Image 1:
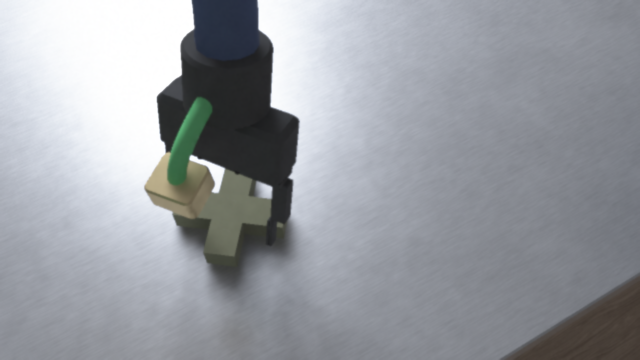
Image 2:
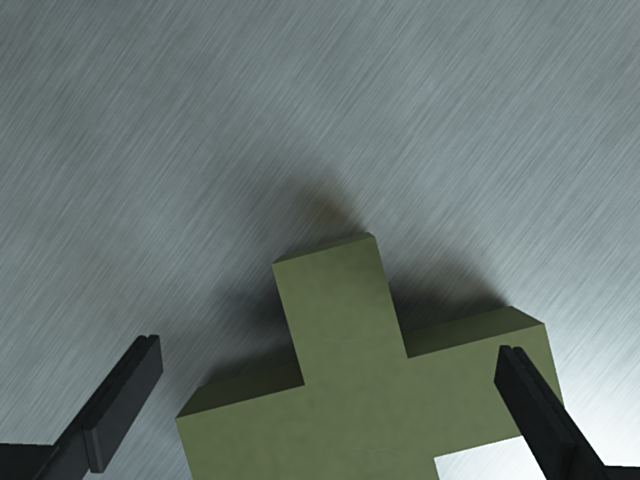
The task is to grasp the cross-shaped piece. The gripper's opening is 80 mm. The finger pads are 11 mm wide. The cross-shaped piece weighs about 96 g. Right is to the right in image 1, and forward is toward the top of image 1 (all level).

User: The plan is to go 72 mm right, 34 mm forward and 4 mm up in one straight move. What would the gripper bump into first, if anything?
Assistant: Nothing
